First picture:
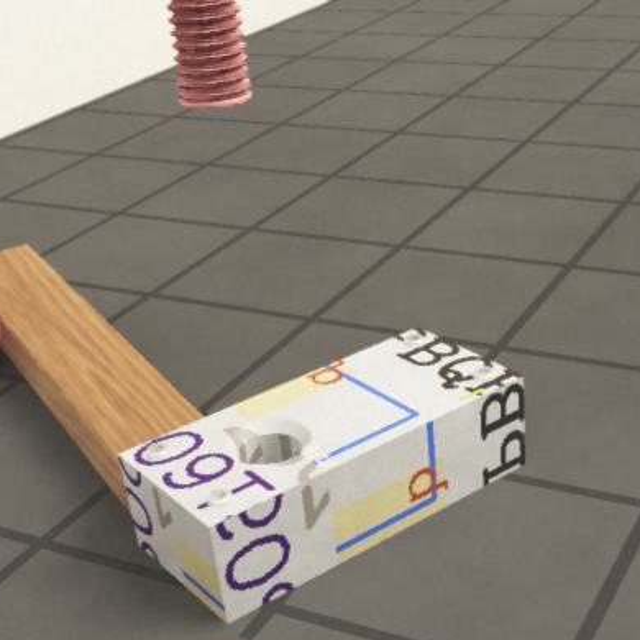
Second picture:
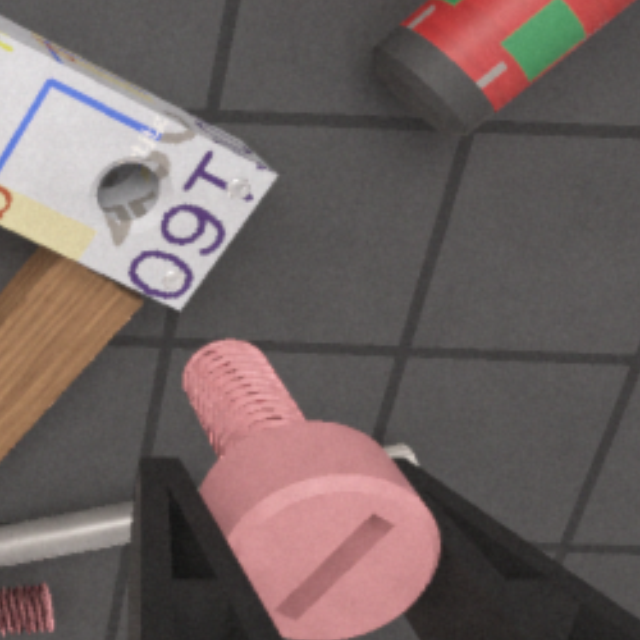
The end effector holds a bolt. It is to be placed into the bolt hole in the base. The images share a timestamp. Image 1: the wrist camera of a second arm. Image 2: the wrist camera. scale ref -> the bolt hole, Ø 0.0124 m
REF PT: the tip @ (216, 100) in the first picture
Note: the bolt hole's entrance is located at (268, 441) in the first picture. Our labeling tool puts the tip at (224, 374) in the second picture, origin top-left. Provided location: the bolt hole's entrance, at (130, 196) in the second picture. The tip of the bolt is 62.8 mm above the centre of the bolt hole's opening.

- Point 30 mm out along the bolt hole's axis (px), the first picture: (246, 294)
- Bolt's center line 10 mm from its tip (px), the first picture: (207, 36)
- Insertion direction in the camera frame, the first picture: [0.07, 0.86, 0.51]
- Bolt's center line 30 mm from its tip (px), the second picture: (301, 512)
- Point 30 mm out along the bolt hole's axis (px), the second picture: (175, 262)
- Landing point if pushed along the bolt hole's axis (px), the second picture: (117, 204)
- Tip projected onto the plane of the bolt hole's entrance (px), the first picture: (266, 433)
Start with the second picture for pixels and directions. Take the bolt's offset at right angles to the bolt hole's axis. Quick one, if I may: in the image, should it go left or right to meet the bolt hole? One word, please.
right
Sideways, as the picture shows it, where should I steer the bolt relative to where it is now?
Further right
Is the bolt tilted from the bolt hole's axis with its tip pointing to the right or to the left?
Right
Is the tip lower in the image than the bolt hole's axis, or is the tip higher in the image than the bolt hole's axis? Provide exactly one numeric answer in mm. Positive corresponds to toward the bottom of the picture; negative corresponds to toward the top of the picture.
2
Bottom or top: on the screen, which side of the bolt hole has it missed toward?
bottom
